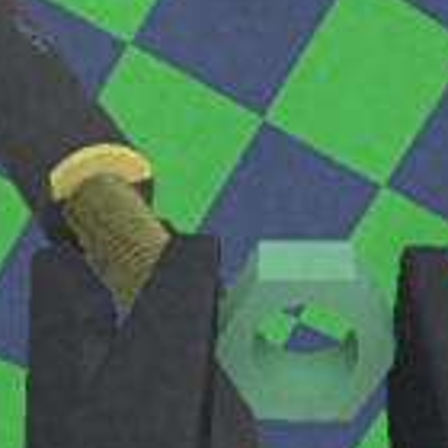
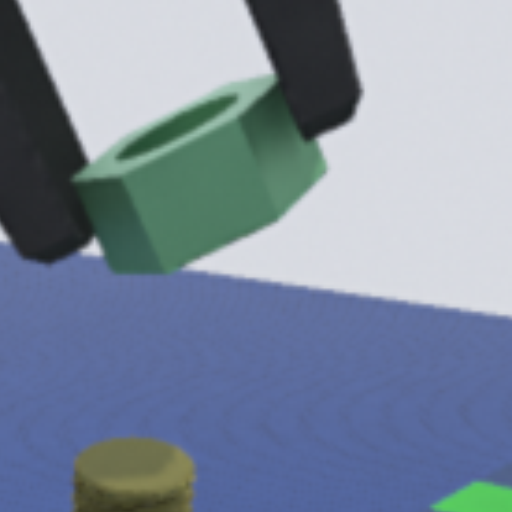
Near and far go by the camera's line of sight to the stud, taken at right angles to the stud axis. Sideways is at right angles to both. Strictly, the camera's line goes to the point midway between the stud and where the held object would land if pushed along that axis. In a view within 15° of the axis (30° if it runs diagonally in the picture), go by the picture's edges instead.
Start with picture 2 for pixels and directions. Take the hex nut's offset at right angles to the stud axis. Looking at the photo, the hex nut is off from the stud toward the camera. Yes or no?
No
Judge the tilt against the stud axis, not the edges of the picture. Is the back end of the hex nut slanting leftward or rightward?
It slants leftward.
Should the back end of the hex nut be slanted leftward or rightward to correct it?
It should be slanted rightward.
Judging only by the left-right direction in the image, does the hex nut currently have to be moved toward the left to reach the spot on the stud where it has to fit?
Yes
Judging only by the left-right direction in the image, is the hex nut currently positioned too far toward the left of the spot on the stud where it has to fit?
No
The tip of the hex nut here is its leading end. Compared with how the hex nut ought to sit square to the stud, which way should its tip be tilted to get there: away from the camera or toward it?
Away from the camera
